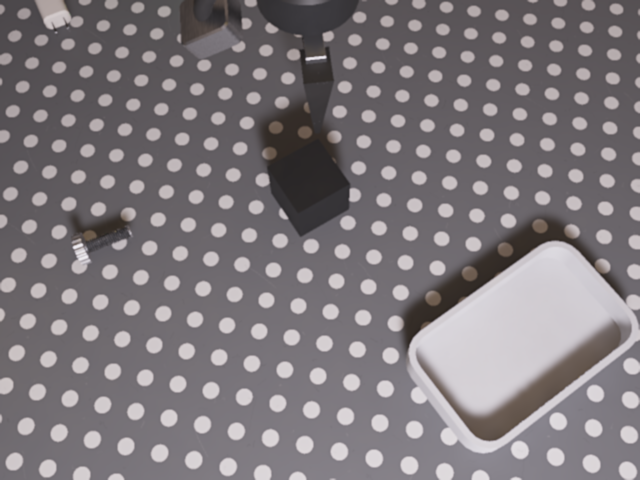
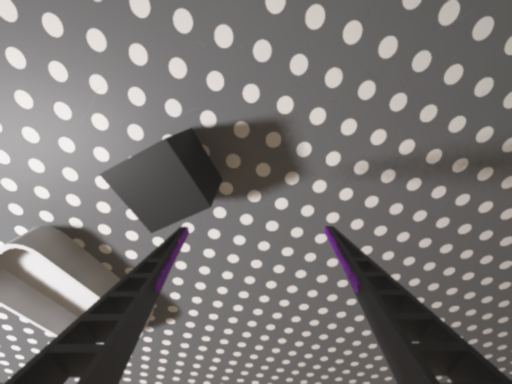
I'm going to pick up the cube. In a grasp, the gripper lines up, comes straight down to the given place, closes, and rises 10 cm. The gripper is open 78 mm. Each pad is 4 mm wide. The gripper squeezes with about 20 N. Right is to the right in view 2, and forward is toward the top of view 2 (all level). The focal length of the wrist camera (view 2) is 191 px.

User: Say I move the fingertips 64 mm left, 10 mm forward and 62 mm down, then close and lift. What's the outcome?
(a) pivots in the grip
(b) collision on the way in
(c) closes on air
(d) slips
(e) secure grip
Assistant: e

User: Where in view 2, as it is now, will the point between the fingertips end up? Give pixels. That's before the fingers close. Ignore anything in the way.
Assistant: [180, 174]

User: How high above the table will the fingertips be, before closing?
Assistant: 19 mm

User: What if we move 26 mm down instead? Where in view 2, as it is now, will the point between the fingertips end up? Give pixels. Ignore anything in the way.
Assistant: [256, 206]

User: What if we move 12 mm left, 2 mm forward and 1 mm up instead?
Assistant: [235, 228]

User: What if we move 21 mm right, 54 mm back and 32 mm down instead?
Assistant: [281, 258]
